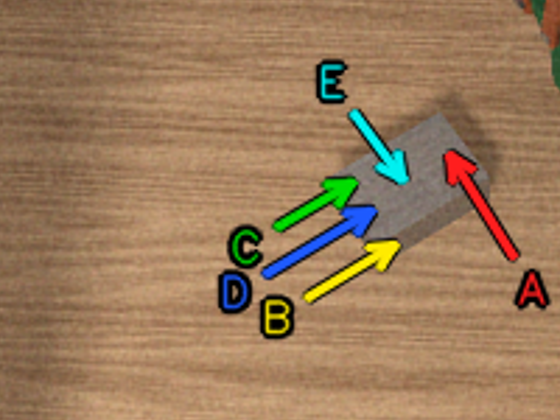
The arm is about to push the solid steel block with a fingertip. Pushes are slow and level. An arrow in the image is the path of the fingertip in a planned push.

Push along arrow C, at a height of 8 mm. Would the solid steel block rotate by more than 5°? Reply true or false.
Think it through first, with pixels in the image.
The push goes from (278, 226) to (352, 183).
In the image, it goes mostly right.
The center of mass is at (410, 188).
The push's line passes above the center of mass.
Pushing right, above the center of mass, turns it clockwise.
Answer: true
